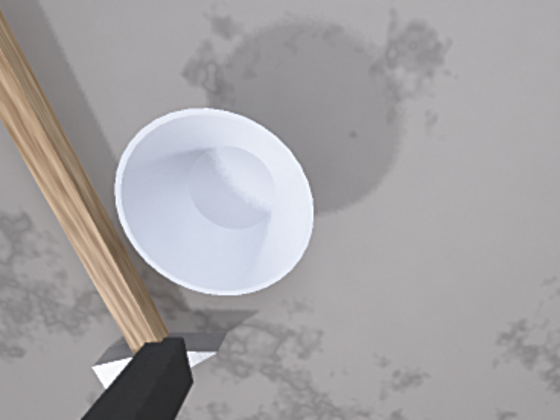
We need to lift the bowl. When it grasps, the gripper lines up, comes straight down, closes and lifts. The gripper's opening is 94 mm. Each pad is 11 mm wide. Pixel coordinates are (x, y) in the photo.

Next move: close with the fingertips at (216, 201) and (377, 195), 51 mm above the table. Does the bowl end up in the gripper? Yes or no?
No
